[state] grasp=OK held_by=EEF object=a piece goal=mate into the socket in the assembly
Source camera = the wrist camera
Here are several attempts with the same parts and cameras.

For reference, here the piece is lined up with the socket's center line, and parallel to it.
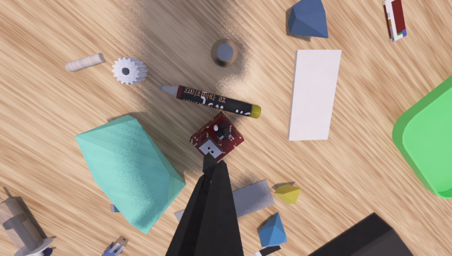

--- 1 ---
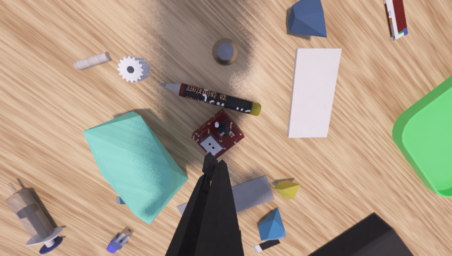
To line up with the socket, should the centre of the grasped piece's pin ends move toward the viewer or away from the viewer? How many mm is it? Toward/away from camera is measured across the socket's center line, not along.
Toward, 0.9 mm

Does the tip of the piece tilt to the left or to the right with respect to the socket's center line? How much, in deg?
Right, 1°
